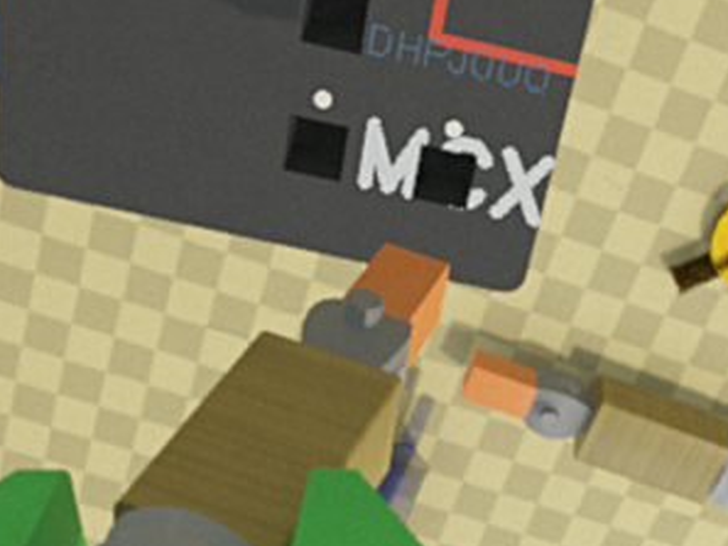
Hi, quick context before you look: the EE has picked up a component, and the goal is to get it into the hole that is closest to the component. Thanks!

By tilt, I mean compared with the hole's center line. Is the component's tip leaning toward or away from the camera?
It's leaning toward the camera.

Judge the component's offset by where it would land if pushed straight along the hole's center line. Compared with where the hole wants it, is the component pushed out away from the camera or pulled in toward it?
Pulled in

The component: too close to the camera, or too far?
Too close

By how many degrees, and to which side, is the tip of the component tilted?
15° to the right

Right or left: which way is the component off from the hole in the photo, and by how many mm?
Left, 2 mm

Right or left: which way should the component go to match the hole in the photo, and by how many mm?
Right, 2 mm
